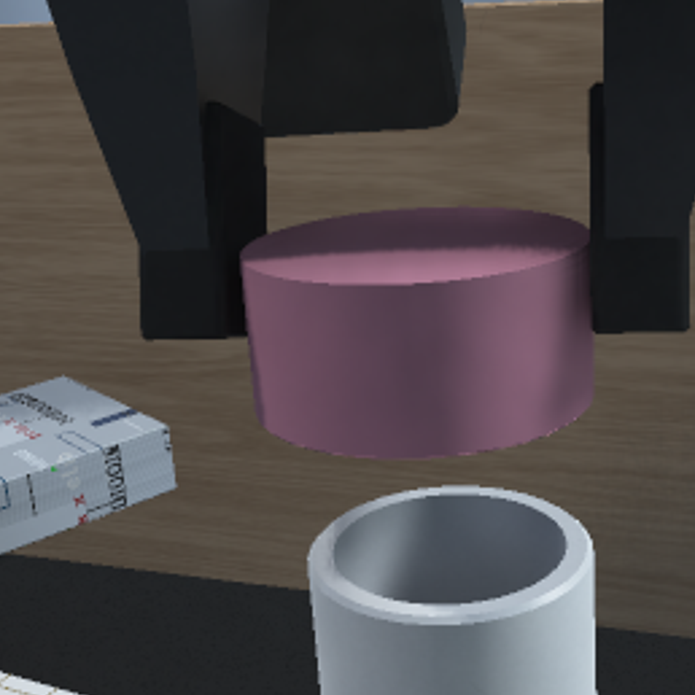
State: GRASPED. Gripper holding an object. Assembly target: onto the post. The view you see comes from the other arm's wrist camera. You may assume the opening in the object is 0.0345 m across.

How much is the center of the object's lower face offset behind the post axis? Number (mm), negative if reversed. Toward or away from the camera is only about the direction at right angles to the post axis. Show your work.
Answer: Bottom at (423, 397), post at (449, 545)
Gap along the axis ≈ 18.4 mm
Pushed straight on, it lands at (432, 539)
Its miss has a component of 6.2 px away from the viewer
Scale that way ≈ 3.89 px/mm
Offset = 6.2 / 3.89 = 1.6 mm
Answer: +1.6

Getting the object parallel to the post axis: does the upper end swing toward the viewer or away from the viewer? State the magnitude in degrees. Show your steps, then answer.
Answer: Bottom at (423, 397)
10 mm back along its center line: (418, 314)
If it were straight, that would be at (418, 315)
The difference has a component of 1.1 px away from the viewer
At about 2.69 px/mm, that's 1.1 / 2.69 = 0.4 mm
Its upper end leans asin(0.4 / 10) = 2° that way, so its bottom points toward the viewer
Answer: Toward, 2 deg
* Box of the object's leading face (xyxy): [257, 348, 592, 460]
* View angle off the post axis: 62 deg
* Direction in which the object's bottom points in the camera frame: [0.07, 0.95, 0.31]
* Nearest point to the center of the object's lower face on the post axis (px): (440, 401)
